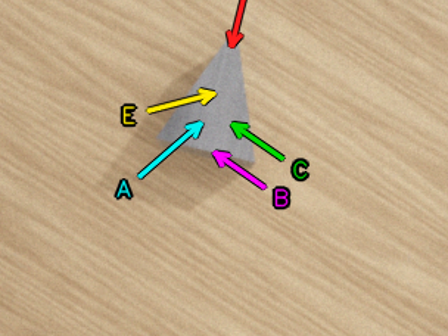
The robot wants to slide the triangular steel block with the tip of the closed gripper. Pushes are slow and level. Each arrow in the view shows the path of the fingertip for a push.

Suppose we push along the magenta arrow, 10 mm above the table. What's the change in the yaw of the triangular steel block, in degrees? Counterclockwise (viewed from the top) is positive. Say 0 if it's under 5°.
0
